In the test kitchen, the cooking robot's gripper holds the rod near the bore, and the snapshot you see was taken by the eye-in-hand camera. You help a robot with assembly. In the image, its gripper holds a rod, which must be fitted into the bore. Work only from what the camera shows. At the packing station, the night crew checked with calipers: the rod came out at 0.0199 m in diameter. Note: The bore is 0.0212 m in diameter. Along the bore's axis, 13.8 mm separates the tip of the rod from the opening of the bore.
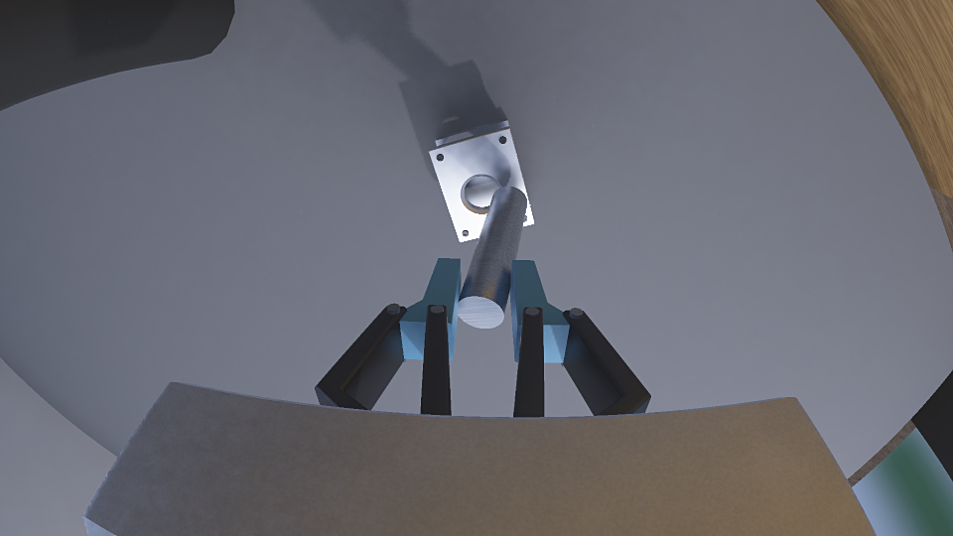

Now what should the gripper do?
Swing the rod's rear end 11 degrees right and 14 degrees closer to the camera, pivoting on its tip. Move the rod 15.9 mm left. Then push it straight in.

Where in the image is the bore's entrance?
[481, 194]

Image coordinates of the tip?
[509, 201]

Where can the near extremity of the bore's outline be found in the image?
[481, 177]

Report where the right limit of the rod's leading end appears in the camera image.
[527, 203]

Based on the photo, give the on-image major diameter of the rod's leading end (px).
36 px

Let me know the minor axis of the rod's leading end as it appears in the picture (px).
29 px

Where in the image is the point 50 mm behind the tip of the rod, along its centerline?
[493, 261]

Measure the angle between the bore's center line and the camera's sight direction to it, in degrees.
19 degrees

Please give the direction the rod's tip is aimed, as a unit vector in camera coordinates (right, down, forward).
[0.19, -0.67, 0.71]

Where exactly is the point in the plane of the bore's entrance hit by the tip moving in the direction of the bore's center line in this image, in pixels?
[508, 193]

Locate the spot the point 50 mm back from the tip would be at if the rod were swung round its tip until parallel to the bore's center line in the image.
[514, 239]
